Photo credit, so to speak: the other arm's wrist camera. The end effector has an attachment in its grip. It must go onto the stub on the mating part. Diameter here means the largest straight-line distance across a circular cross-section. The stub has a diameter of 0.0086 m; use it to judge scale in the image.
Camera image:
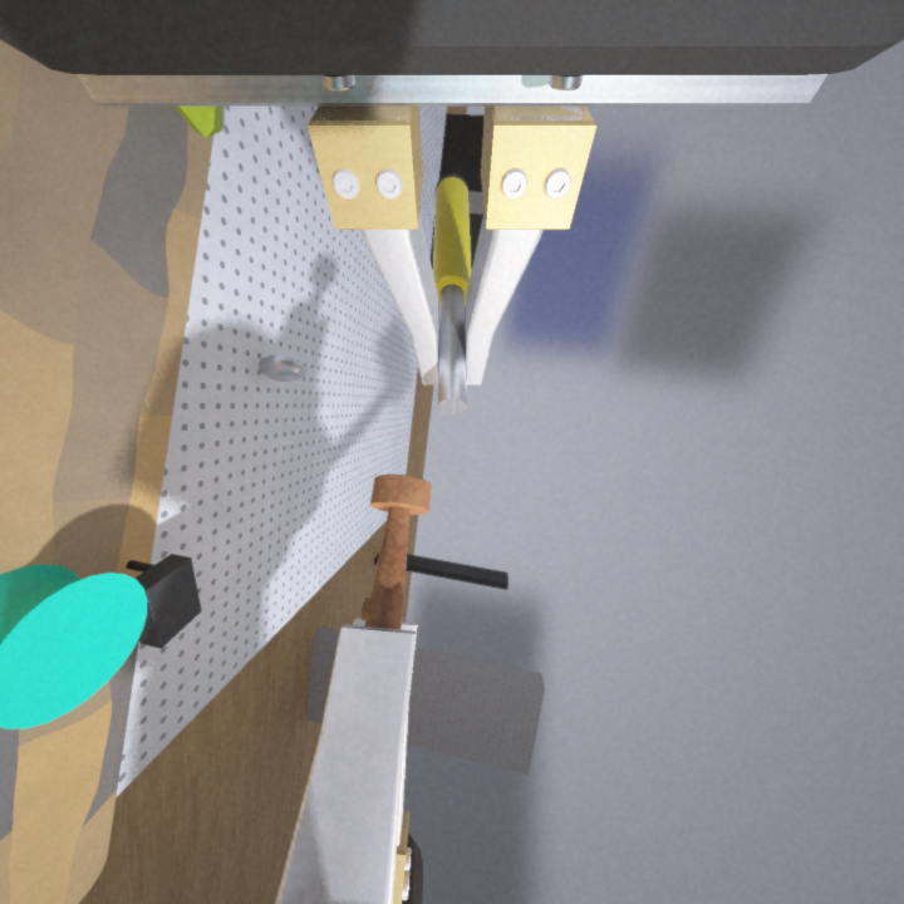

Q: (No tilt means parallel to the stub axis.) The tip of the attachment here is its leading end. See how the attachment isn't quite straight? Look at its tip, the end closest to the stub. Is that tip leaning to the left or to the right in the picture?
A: Right
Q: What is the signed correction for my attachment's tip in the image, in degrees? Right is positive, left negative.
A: -4°
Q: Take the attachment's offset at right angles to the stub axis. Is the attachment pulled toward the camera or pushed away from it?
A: pushed
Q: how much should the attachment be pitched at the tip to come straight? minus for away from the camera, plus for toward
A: -7°
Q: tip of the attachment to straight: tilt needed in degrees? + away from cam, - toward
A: +7°
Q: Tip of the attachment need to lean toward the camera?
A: No
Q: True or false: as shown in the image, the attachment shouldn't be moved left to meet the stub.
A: True
